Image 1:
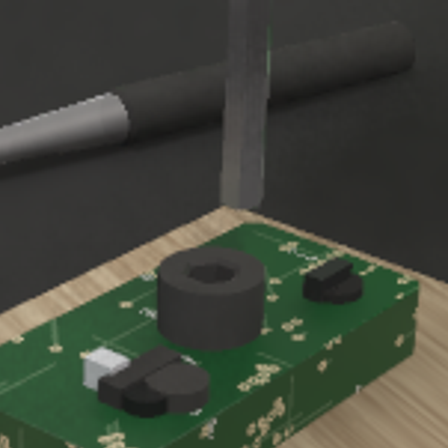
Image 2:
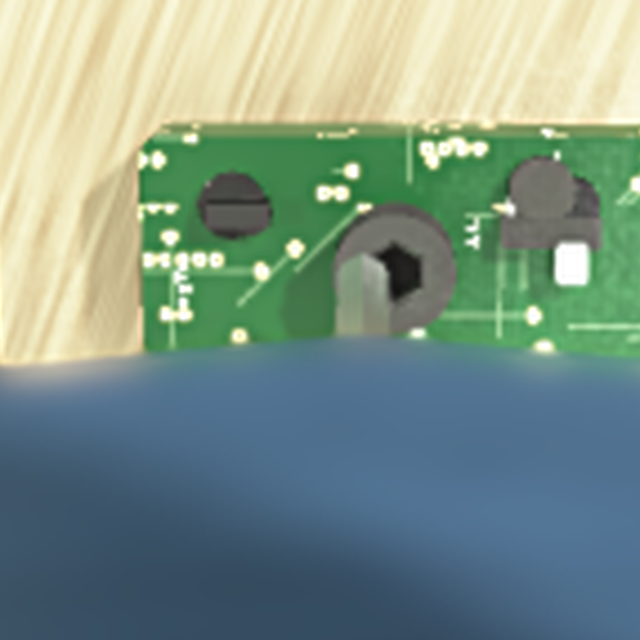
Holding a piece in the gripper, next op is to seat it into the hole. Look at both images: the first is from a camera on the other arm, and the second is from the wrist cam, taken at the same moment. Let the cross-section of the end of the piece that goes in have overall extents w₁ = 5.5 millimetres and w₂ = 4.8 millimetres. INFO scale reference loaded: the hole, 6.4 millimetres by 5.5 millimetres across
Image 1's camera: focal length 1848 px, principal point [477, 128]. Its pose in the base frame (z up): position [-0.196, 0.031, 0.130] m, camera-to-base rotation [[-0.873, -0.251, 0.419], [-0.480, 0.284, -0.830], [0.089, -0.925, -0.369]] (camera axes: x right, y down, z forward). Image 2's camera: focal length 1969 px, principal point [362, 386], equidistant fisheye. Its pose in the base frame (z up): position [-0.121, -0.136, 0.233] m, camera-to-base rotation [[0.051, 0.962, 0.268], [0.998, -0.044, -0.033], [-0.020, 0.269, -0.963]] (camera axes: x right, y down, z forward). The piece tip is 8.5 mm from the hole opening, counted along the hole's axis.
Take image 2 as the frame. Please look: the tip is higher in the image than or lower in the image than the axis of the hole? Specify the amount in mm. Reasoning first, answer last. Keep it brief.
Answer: Tip at [362, 278], hole at [394, 275]
Gap along the axis ≈ 8.5 mm
Pushed straight in, it lands at [364, 261]
Its miss has a component of 13.7 px up in the image
Scale that way ≈ 9.03 px/mm
Offset = 13.7 / 9.03 = 1.5 mm
Answer: Higher, 1.5 mm
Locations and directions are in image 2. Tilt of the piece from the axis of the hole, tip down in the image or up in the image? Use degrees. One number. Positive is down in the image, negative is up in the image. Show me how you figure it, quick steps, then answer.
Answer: Tip at [362, 278]
20 mm back along its center line: [362, 319]
If it were straight, that would be at [358, 324]
The difference has a component of 4.5 px up in the image
At about 10.34 px/mm, that's 4.5 / 10.34 = 0.4 mm
Its rear end leans asin(0.4 / 20) = 1° that way, so its tip points down in the image
Answer: 1
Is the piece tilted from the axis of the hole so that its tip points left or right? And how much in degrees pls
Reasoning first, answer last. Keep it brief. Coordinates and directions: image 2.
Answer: Tip at [362, 278]
20 mm back along its center line: [362, 319]
If it were straight, that would be at [358, 324]
The difference has a component of 4.3 px right
At about 10.72 px/mm, that's 4.3 / 10.72 = 0.4 mm
Its rear end leans asin(0.4 / 20) = 1° that way, so its tip points left
Answer: Left, 1°
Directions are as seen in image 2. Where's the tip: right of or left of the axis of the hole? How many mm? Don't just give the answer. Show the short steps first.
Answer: Tip at [362, 278], hole at [394, 275]
Gap along the axis ≈ 8.5 mm
Pushed straight in, it lands at [364, 261]
Its miss has a component of 30.4 px left
Scale that way ≈ 9.31 px/mm
Offset = 30.4 / 9.31 = 3.3 mm
Answer: Left, 3.3 mm
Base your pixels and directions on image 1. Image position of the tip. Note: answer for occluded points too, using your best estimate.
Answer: [241, 203]
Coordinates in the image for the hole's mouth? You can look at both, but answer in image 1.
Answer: [212, 270]
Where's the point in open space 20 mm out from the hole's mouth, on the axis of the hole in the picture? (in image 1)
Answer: [218, 119]
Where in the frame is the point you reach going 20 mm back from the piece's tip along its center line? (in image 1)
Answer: [249, 51]
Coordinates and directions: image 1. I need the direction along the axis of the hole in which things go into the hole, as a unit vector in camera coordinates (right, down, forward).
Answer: [-0.09, 0.93, 0.37]
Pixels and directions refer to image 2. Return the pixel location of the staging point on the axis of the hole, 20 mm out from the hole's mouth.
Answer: [393, 318]
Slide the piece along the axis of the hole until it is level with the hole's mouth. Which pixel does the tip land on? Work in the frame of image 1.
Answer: [238, 265]
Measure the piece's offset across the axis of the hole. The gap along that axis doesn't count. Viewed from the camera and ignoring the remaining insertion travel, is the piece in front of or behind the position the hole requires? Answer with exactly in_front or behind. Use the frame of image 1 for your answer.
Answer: behind
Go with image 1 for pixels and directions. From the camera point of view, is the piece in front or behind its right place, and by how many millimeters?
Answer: Behind, 1.6 mm
